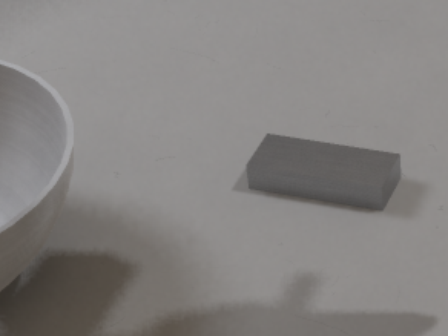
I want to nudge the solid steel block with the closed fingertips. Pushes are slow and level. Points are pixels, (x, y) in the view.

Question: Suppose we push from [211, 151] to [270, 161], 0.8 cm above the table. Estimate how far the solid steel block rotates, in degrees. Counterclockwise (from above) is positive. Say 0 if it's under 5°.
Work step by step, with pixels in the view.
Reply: In the view, it goes mostly right.
The center of mass is at [324, 171].
The push's line passes through the center of mass.
Pushing right, through the center of mass, slides it with almost no turn.
Answer: 0
